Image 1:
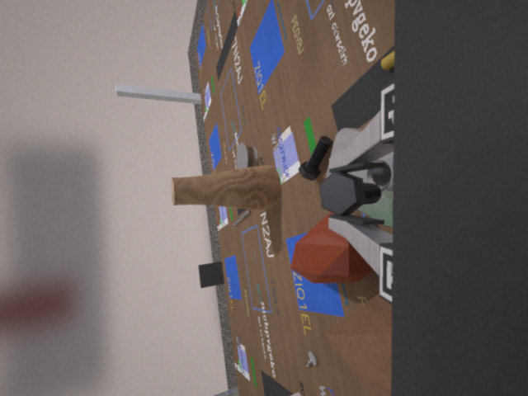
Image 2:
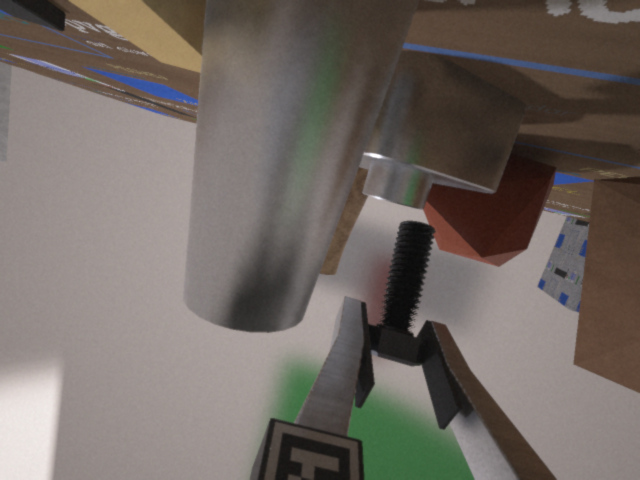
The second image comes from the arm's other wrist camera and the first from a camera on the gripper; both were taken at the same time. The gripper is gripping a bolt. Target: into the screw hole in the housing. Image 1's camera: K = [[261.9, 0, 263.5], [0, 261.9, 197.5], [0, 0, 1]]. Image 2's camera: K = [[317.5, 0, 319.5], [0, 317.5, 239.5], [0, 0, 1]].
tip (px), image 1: x=371, y=193
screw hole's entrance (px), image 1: x=378, y=174
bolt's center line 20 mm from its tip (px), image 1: x=357, y=193
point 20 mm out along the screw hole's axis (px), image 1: x=352, y=175
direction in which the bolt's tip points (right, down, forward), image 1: [0.67, -0.01, 0.74]
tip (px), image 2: x=417, y=226
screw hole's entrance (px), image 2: x=392, y=201
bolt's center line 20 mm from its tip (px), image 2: x=404, y=285
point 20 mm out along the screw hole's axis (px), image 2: x=374, y=259
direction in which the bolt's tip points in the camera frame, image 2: [0.26, -0.94, 0.20]
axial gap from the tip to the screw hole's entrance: 6 mm
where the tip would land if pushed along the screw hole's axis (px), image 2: x=422, y=209
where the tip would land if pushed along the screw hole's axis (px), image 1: x=378, y=193
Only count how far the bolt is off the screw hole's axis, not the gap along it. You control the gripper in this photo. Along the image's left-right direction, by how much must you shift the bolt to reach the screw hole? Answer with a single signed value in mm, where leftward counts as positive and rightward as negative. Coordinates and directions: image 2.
+10 mm
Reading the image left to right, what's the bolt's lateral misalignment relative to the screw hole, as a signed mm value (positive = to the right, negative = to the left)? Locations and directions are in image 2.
+10 mm
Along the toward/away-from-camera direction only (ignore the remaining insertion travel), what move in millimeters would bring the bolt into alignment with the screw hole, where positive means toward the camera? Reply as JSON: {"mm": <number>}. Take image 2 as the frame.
{"mm": 3}
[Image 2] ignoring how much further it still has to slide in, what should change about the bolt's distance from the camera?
make it closer
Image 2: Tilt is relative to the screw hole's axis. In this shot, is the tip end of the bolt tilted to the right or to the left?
It's tilted to the left.
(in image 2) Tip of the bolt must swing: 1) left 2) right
2
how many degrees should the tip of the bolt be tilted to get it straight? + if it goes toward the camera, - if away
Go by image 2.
+22°
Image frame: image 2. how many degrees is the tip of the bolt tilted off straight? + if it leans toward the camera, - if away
-22°
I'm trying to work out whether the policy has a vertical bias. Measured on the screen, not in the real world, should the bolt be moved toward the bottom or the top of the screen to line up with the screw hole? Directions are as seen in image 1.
Top
